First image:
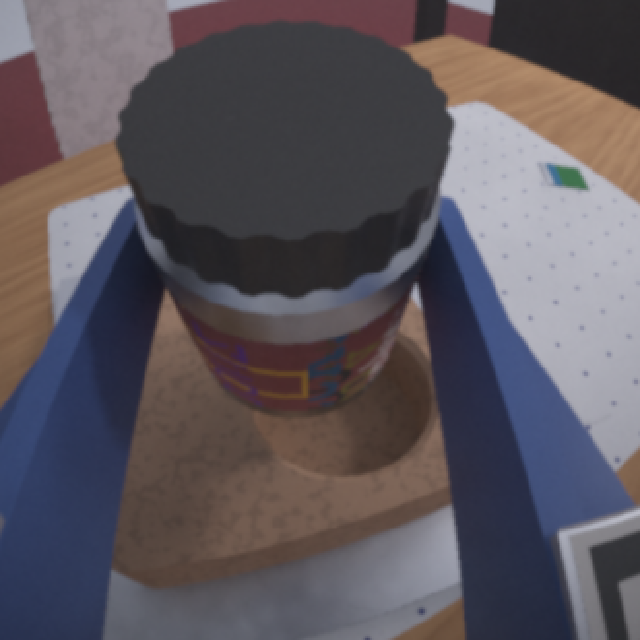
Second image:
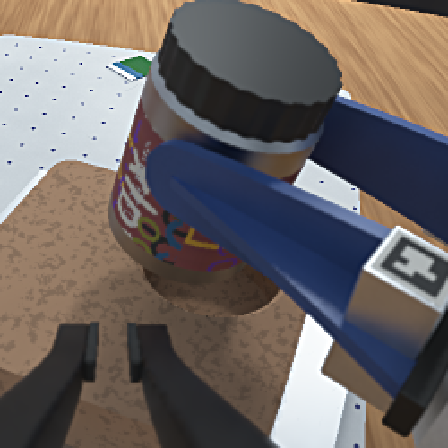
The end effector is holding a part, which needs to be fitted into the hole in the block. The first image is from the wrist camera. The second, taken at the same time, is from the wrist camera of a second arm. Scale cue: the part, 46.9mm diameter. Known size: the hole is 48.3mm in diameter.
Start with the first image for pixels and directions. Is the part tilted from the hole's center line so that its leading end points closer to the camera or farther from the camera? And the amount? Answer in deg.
13° farther
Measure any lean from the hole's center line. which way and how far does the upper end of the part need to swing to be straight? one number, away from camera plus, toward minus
+13°
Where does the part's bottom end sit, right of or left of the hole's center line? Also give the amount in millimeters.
12.3 mm left
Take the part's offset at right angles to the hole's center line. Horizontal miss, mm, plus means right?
-12.3 mm
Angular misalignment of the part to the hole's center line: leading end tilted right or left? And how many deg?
1° left
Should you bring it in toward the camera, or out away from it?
In toward the camera
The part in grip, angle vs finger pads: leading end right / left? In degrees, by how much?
0°
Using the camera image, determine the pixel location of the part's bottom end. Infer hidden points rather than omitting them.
[295, 327]
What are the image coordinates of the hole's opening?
[342, 389]
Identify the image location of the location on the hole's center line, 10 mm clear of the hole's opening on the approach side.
[344, 368]
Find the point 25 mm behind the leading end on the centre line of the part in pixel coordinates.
[292, 274]
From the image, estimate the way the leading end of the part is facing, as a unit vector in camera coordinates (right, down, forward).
[0.00, 0.63, 0.78]
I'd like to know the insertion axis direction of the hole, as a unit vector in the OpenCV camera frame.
[0.00, 0.79, 0.61]
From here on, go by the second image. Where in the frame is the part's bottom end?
[180, 226]
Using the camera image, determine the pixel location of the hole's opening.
[214, 259]
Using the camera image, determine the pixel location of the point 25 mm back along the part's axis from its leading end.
[205, 169]
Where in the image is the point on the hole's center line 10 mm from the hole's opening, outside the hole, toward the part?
[218, 236]
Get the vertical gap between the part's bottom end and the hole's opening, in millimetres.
17.2
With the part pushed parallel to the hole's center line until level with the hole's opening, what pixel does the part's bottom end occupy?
[174, 267]
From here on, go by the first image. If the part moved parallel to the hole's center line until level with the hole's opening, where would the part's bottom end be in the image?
[296, 366]
